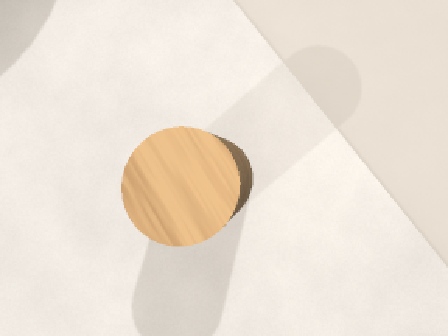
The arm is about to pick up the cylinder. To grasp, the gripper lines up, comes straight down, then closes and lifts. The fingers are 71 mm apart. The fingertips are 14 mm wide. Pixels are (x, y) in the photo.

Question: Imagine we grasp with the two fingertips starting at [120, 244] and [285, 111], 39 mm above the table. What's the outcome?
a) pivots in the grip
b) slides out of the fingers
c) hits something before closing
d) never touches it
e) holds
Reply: e
